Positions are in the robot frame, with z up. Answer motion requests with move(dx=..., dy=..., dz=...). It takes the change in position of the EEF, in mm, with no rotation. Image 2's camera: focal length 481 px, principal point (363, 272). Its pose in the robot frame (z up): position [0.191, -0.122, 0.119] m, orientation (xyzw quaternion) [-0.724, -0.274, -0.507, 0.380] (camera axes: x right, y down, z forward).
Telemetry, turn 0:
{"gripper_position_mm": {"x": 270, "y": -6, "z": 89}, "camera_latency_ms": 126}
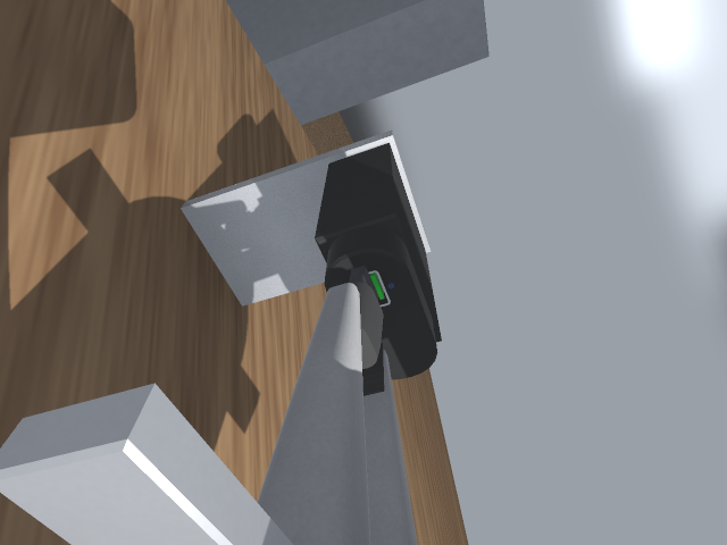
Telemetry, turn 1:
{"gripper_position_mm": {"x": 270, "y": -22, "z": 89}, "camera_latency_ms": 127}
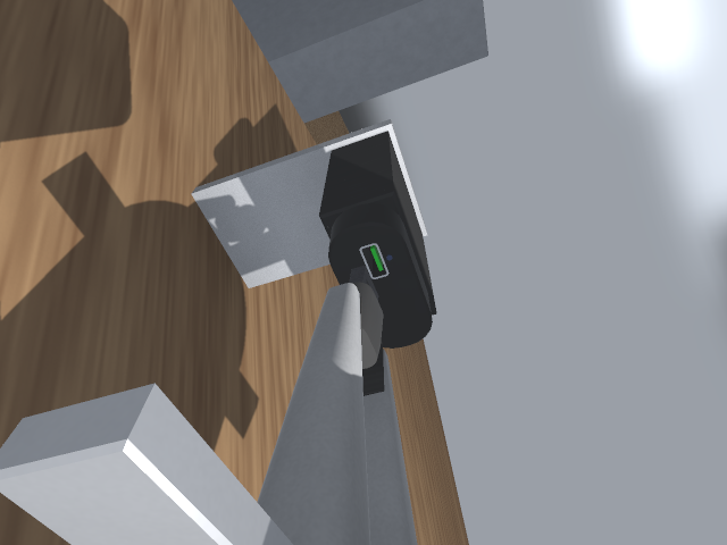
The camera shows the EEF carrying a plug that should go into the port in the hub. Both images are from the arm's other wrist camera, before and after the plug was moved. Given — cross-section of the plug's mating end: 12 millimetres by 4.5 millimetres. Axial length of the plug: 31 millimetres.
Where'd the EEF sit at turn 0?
{"x": 270, "y": -6, "z": 89}
